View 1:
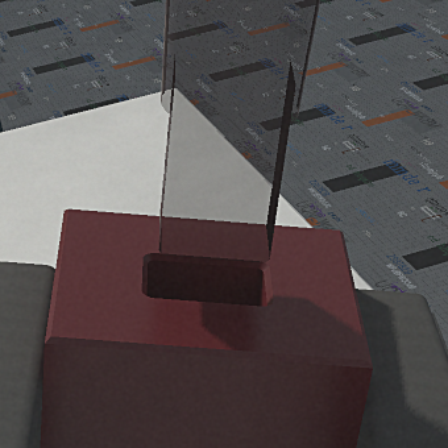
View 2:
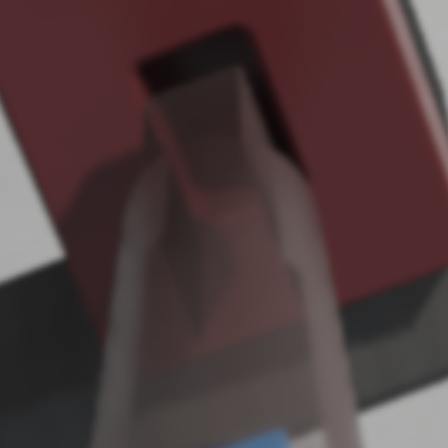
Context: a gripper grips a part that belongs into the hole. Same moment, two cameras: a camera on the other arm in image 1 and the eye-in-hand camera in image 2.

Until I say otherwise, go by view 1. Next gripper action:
It's lined up and straight, so push it straight in.
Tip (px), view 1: [213, 243]
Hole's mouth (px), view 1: [207, 278]
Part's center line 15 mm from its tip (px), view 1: [235, 58]
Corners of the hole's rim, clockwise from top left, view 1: [148, 255], [263, 264], [268, 303], [147, 294]
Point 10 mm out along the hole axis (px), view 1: [221, 163]
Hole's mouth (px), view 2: [219, 129]
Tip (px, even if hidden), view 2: [220, 153]
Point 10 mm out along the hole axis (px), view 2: [221, 196]
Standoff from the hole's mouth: 3.3 mm
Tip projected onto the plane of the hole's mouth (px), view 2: [219, 131]
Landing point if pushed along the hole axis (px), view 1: [208, 279]
